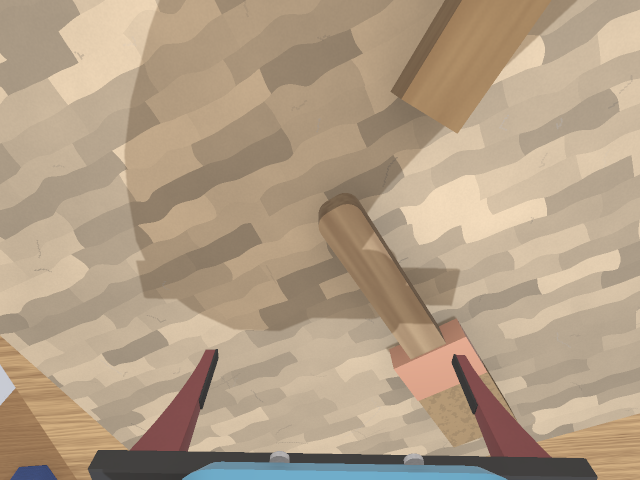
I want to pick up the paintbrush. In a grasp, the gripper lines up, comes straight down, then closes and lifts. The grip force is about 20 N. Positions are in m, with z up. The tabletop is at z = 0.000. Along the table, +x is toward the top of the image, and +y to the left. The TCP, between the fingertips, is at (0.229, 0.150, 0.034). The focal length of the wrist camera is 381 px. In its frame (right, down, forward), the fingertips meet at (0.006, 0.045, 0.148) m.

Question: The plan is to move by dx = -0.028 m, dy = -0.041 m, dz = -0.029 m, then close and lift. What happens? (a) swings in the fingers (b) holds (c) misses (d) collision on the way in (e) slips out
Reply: b
